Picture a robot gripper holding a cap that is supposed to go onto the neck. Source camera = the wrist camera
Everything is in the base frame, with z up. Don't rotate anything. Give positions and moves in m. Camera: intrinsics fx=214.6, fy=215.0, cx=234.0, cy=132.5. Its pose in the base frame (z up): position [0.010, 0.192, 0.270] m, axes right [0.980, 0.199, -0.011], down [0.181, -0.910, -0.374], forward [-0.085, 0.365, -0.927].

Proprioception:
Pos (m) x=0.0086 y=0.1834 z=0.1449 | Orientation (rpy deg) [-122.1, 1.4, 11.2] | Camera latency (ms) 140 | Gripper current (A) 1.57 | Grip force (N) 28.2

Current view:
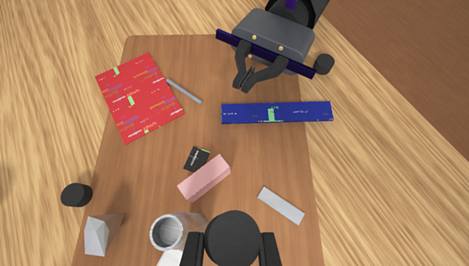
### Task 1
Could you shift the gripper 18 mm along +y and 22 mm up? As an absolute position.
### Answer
x=0.0086 y=0.2014 z=0.1669

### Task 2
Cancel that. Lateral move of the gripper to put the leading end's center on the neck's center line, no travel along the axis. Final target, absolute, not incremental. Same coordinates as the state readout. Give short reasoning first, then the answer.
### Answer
Now at x=0.0086 y=0.1834 z=0.1449
Move by x=-0.0403 y=-0.0059 z=0.0000
x: 0.0086 - 0.0403 = -0.0317
y: 0.1834 - 0.0059 = 0.1775
z: 0.1449 + 0.0000 = 0.1449
So: x=-0.0317 y=0.1775 z=0.1449
